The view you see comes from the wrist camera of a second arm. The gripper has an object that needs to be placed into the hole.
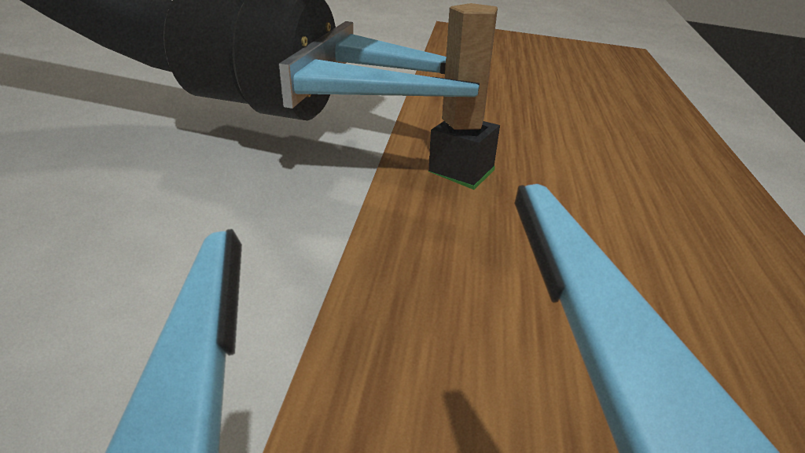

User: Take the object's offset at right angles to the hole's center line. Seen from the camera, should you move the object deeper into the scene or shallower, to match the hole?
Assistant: Deeper
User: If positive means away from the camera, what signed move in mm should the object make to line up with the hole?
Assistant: +3.8 mm
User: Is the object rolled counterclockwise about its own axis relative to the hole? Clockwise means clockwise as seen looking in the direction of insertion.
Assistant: yes
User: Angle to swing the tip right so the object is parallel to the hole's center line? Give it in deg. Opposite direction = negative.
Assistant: 0
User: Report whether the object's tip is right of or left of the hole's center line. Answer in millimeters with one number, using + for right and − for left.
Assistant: -1.4
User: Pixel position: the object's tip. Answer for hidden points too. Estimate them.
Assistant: (464, 122)
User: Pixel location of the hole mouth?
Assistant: (465, 127)
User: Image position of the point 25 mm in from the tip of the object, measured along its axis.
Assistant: (468, 79)
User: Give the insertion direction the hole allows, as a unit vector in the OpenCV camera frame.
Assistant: [-0.02, 0.81, 0.58]
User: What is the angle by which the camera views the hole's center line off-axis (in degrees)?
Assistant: 67
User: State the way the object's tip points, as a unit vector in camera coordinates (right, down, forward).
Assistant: [-0.02, 0.81, 0.58]
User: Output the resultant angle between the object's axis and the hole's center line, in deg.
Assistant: 0
